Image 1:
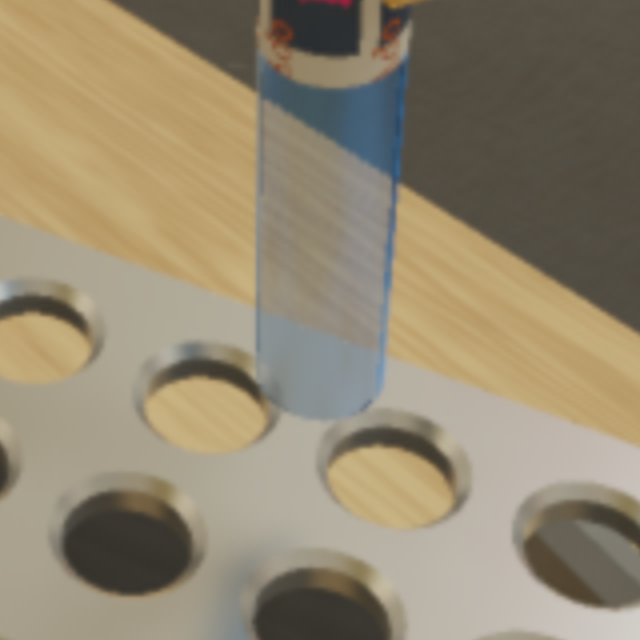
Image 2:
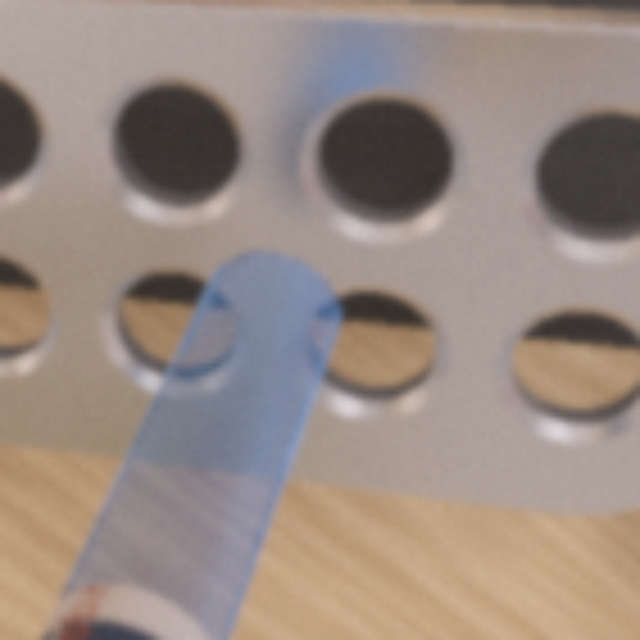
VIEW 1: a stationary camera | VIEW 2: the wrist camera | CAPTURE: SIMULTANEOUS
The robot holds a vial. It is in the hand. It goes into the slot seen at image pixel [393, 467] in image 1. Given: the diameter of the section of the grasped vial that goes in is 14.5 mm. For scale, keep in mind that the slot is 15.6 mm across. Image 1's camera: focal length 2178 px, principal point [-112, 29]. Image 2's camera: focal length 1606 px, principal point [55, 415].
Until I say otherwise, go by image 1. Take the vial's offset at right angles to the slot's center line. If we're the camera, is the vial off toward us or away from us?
toward us
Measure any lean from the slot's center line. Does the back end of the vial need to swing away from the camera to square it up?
Yes
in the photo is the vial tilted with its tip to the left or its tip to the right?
right
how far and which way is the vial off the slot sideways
10.1 mm left
